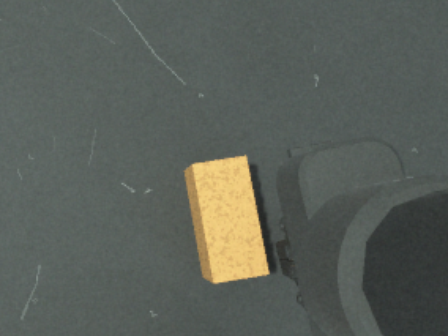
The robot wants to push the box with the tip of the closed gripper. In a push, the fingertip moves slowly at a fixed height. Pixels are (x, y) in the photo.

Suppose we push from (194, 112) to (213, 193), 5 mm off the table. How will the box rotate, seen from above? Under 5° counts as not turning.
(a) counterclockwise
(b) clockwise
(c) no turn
c

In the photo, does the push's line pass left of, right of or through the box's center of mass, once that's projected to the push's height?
Through it

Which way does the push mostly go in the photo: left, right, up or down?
down
